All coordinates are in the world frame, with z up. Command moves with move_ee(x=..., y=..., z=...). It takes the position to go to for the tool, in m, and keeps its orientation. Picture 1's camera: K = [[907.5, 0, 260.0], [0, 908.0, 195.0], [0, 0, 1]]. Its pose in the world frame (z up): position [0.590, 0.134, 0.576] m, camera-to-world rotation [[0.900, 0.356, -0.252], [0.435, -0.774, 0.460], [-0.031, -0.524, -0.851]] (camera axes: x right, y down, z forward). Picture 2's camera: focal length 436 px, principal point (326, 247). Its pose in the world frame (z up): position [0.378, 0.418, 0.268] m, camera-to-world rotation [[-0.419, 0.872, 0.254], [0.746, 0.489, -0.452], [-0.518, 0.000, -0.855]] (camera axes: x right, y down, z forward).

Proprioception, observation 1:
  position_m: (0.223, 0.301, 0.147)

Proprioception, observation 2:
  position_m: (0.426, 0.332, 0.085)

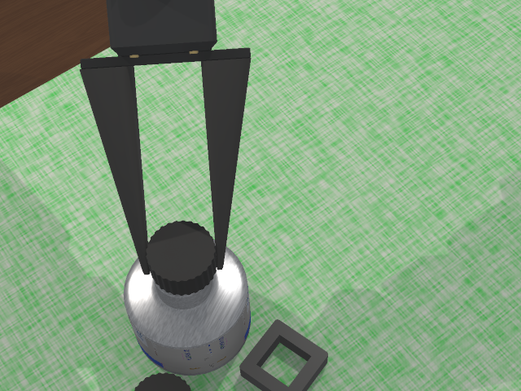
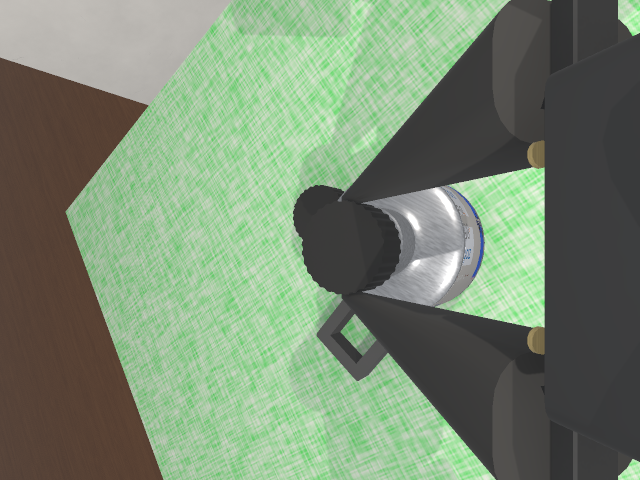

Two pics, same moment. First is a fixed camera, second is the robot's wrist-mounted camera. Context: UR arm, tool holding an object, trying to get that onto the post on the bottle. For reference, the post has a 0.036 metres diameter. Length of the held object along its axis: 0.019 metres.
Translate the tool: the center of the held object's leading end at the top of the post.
move_ee(x=0.424, y=0.331, z=0.077)

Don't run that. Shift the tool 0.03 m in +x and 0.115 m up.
move_ee(x=0.456, y=0.332, z=0.200)
